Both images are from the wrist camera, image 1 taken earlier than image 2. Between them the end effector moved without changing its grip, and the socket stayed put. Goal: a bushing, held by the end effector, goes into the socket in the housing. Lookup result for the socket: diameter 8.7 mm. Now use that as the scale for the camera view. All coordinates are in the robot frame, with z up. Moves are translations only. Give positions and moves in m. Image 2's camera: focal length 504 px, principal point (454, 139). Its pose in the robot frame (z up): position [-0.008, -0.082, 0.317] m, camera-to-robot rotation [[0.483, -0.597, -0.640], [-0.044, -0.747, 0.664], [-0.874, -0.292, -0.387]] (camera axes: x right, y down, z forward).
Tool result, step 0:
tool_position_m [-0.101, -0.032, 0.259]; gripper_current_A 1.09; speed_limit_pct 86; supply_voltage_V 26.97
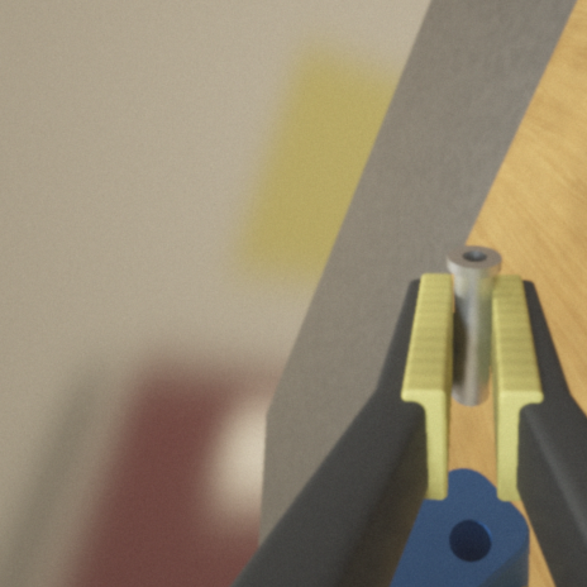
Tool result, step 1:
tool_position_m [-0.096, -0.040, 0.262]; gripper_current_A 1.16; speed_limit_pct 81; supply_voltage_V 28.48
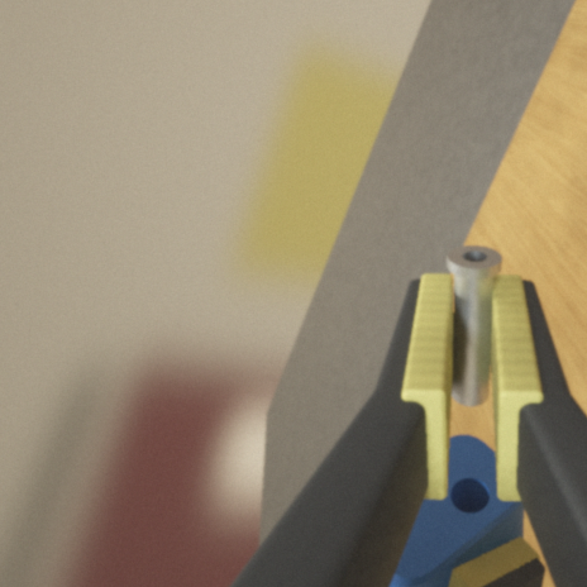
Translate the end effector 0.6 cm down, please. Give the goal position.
[-0.096, -0.040, 0.256]
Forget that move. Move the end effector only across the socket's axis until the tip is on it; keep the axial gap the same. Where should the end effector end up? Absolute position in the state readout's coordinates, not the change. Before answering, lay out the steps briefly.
Now at [-0.096, -0.040, 0.262]
Move by [-0.001, 0.002, -0.001]
x: -0.096 - 0.001 = -0.097
y: -0.040 + 0.002 = -0.038
z: 0.262 - 0.001 = 0.261
=> [-0.097, -0.038, 0.261]
